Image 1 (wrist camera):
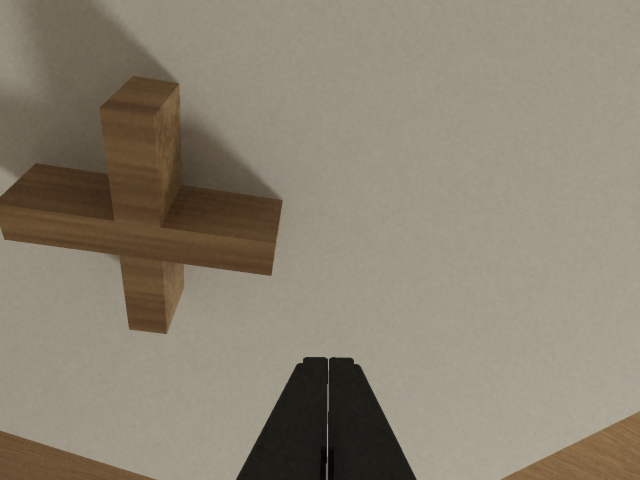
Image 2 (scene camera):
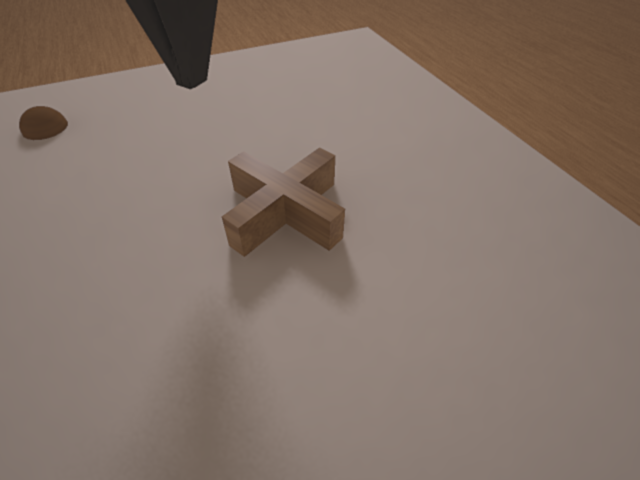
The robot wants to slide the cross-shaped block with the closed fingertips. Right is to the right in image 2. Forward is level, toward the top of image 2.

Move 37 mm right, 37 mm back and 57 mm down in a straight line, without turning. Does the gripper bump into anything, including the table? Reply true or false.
true
